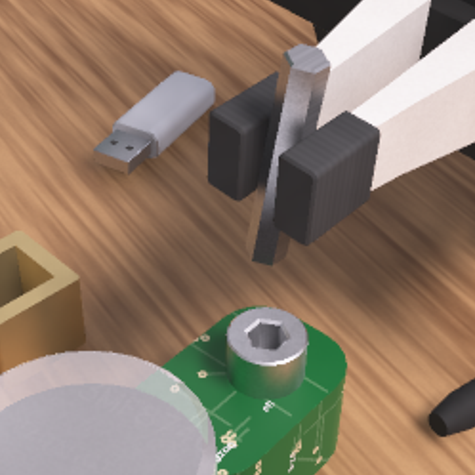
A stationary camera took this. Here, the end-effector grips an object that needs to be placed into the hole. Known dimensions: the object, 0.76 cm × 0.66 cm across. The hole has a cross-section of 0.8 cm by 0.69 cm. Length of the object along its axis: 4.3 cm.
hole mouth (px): (267, 334)
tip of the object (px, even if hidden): (265, 253)
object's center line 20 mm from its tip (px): (283, 169)
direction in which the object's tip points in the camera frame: [-0.13, 0.67, 0.73]
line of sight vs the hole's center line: 45°
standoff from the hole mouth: 20.2 mm
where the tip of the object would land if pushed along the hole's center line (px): (261, 332)
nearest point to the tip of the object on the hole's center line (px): (271, 255)
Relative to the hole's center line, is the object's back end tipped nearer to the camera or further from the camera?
nearer
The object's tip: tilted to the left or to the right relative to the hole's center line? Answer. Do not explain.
left
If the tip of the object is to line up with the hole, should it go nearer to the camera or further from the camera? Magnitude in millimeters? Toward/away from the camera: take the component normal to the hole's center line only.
0.5 mm nearer
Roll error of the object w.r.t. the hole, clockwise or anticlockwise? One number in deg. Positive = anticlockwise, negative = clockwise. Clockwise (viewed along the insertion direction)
-3
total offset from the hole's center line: 1.2 mm
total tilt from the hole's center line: 8°
